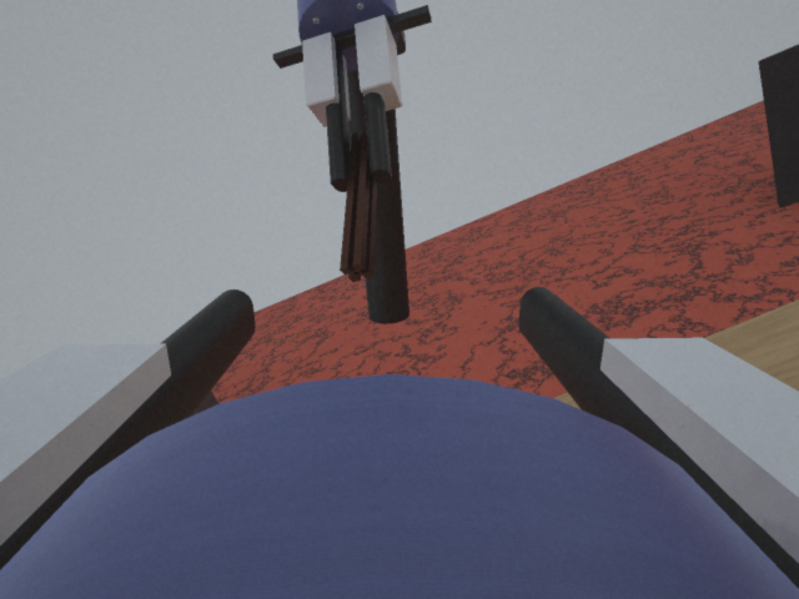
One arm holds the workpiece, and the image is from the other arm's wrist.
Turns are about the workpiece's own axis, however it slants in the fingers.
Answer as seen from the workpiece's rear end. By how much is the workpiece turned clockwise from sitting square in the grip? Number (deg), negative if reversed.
11
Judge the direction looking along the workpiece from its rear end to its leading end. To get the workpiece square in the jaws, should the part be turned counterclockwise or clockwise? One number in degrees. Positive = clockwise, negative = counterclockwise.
-11
